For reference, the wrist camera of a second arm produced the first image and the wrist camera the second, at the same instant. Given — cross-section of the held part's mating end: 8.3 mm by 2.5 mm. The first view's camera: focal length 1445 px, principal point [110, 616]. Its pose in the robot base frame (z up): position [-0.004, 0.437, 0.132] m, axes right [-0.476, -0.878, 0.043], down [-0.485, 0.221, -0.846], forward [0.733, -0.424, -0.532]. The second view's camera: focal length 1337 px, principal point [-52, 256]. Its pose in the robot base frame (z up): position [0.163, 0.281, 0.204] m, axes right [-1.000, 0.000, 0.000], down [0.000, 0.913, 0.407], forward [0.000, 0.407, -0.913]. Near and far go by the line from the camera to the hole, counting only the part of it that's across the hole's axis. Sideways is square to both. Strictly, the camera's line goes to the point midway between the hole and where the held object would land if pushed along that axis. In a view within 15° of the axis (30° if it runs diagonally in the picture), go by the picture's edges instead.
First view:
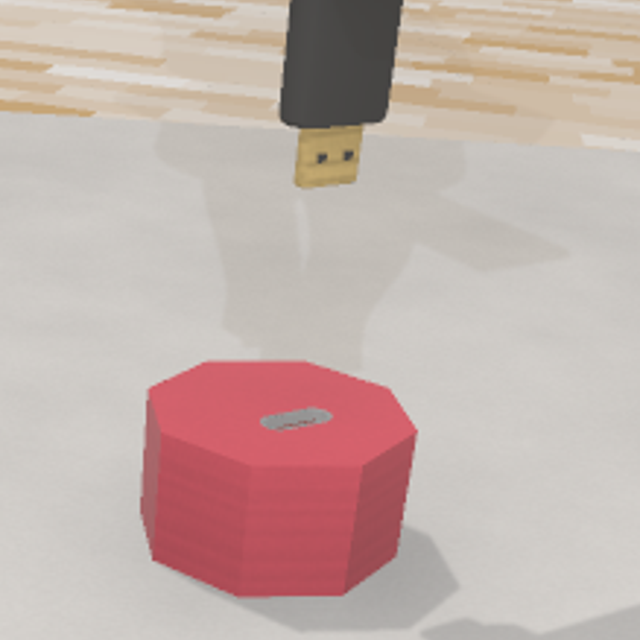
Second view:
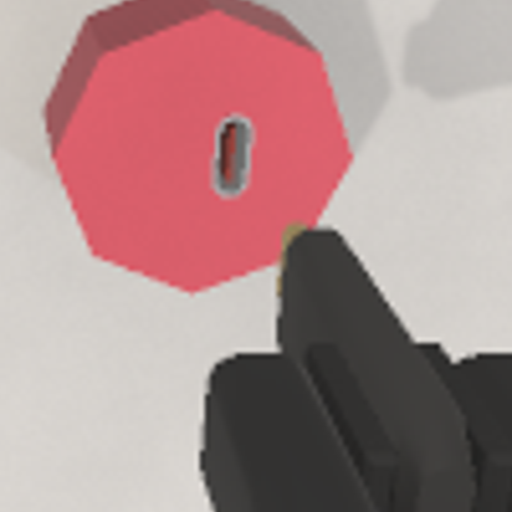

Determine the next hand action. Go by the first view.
It's lined up and straight, so guide it straight in.

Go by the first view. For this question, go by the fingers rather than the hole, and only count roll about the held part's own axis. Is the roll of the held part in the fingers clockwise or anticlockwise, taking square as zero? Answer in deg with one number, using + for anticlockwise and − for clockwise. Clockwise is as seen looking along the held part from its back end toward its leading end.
0
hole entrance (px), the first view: [296, 419]
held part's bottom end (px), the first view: [325, 183]
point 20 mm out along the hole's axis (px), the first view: [315, 263]
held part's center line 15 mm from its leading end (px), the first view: [341, 45]
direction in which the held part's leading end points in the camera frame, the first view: [-0.04, 0.85, 0.53]
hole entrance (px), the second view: [232, 156]
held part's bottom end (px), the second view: [291, 261]
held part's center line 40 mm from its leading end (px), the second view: [428, 500]
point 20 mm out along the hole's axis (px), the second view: [270, 223]
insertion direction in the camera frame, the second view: [0.00, -0.41, 0.91]
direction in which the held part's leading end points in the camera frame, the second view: [0.00, -0.41, 0.91]
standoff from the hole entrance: 29.4 mm
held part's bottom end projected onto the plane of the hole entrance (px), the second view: [232, 156]
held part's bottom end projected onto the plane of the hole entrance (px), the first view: [296, 419]
